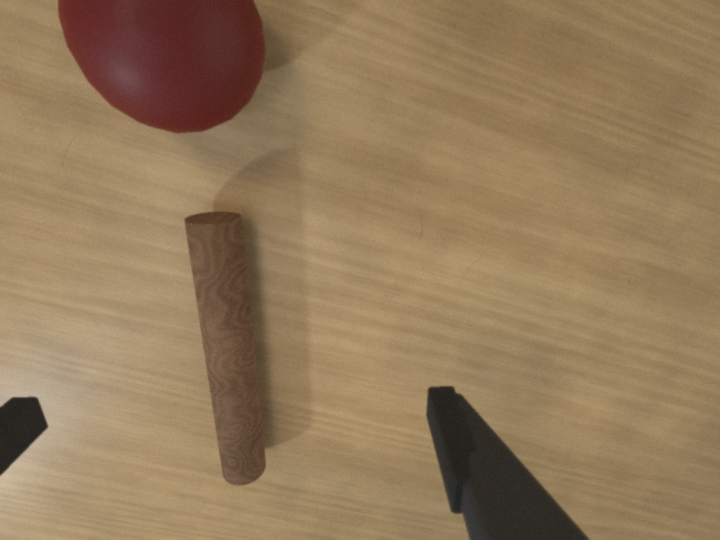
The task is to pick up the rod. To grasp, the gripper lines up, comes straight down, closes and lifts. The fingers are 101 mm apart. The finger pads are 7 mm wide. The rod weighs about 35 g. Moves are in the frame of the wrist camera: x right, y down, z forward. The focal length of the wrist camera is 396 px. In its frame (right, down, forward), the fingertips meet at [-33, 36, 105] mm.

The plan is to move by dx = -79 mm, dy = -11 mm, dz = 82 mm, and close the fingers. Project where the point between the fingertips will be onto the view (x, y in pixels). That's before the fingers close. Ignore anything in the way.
[124, 323]

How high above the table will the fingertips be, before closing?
9 mm

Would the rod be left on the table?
Yes.
